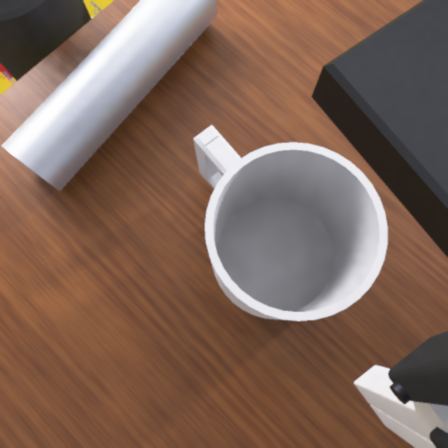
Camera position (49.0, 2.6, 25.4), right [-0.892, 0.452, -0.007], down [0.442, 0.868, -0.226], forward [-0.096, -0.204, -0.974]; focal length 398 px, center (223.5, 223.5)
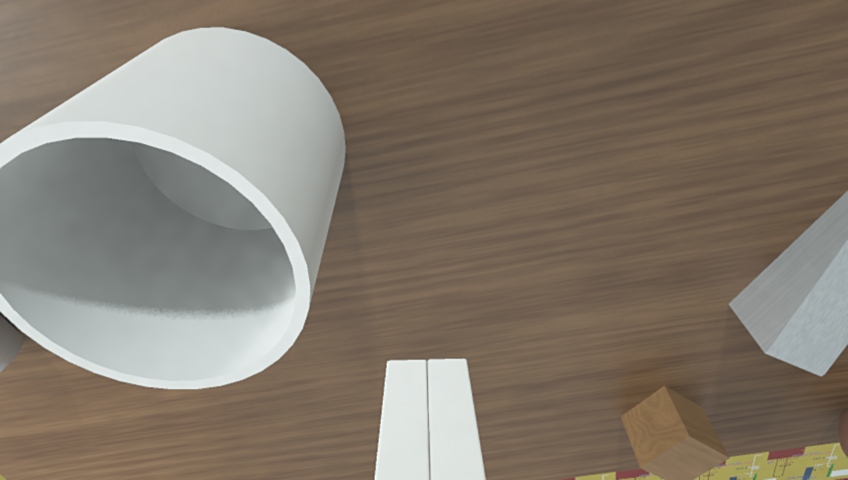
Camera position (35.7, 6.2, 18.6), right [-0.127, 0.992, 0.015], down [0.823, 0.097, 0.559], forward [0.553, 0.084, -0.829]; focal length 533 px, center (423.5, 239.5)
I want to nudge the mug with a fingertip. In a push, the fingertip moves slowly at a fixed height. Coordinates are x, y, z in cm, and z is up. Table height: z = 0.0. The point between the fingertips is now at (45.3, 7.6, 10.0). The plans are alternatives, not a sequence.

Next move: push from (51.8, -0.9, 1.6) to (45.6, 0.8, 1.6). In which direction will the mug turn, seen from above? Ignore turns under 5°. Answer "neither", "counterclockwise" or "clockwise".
counterclockwise

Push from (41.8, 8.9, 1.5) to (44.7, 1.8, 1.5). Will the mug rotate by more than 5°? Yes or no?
Yes

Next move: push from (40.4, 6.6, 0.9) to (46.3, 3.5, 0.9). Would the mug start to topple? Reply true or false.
false

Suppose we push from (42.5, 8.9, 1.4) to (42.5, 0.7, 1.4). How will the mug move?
It slides, and turns counterclockwise by about 30° (seen from above).

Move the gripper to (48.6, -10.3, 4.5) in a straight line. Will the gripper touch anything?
Yes

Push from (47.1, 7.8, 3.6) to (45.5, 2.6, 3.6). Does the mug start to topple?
No.

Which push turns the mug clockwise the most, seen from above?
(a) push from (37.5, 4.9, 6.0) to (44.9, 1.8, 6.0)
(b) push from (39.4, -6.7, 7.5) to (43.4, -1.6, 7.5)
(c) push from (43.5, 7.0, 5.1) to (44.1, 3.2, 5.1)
(a)

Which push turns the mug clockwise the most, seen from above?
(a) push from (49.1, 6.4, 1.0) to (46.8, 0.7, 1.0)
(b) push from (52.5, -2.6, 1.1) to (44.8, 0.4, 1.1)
(a)
